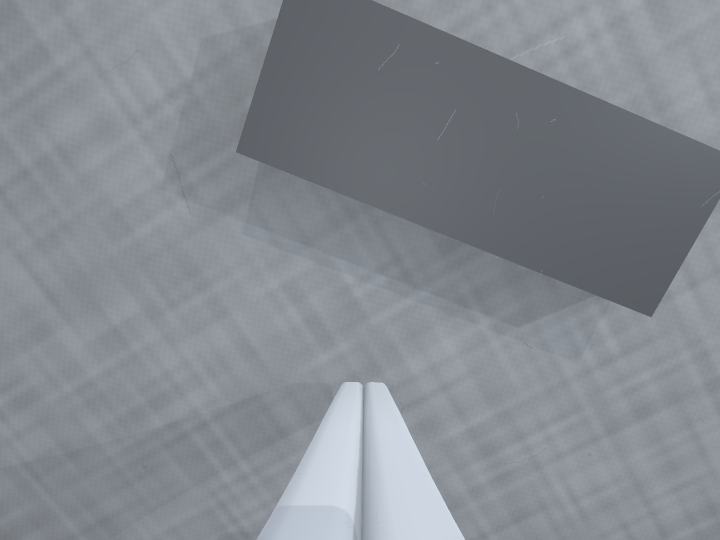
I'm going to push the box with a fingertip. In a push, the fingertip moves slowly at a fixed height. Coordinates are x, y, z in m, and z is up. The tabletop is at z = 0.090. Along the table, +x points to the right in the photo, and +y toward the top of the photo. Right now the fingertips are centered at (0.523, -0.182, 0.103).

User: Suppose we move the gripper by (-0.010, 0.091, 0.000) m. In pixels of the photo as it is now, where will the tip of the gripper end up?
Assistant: (326, 88)

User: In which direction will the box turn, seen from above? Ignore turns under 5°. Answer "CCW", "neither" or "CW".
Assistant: CW
